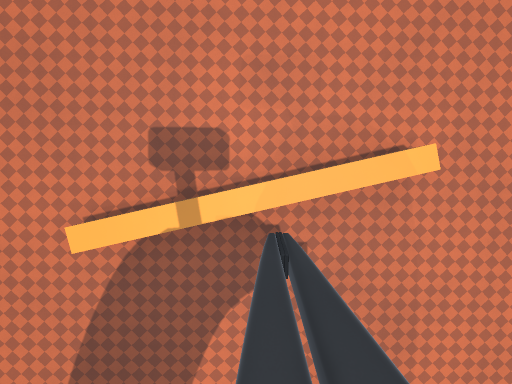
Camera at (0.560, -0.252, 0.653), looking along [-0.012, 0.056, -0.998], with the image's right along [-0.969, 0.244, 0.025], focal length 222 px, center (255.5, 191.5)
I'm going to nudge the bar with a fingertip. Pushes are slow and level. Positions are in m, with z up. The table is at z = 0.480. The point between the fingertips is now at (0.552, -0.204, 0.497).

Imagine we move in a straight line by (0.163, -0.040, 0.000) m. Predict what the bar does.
It slides along with almost no turn.

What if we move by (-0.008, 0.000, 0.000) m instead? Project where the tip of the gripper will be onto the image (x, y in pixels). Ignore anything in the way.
(288, 239)

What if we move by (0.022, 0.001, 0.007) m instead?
(248, 254)

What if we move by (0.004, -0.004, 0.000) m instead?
(271, 237)
